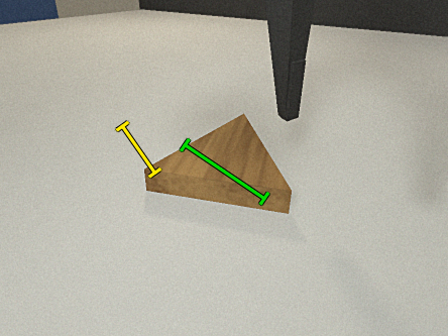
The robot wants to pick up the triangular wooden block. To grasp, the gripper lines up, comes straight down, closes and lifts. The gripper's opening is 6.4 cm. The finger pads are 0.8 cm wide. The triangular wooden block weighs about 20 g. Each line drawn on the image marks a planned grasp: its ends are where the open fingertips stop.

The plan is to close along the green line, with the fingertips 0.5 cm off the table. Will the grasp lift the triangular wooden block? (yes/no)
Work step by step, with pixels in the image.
Open fingertips: [185, 145] and [264, 198]
Way in: a finger hits the triangular wooden block at [273, 184].
Answer: no
